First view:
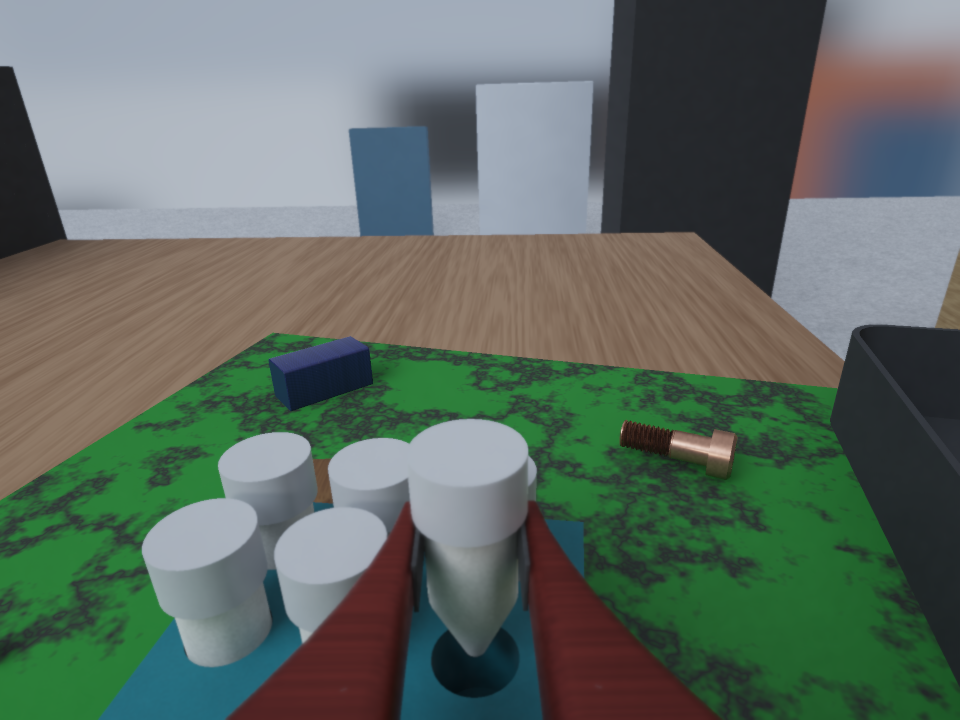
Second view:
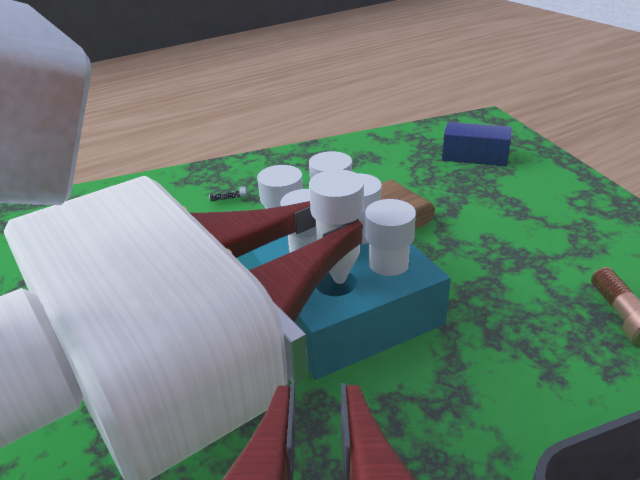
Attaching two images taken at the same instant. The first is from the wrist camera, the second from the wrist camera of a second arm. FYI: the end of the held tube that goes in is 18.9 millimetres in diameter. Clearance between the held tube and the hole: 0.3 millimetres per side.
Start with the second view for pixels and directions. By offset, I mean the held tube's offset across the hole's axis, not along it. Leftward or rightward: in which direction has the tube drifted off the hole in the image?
Rightward
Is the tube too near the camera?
No
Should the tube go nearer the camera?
Yes
